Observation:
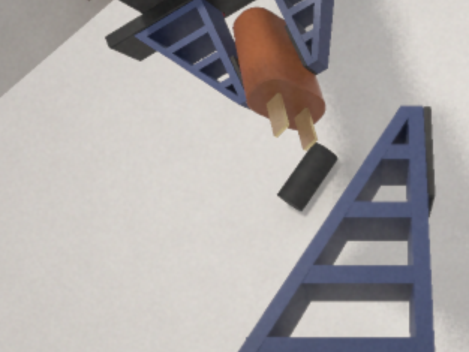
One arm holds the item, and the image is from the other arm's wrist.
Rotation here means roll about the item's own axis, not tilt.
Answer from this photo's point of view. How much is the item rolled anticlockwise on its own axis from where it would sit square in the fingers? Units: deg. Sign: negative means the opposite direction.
19
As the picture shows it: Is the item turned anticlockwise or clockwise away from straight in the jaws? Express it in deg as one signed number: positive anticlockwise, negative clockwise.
19
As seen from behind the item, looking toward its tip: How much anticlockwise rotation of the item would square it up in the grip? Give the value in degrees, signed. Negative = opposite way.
19
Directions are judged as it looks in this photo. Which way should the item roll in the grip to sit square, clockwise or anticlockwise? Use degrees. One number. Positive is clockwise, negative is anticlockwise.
19
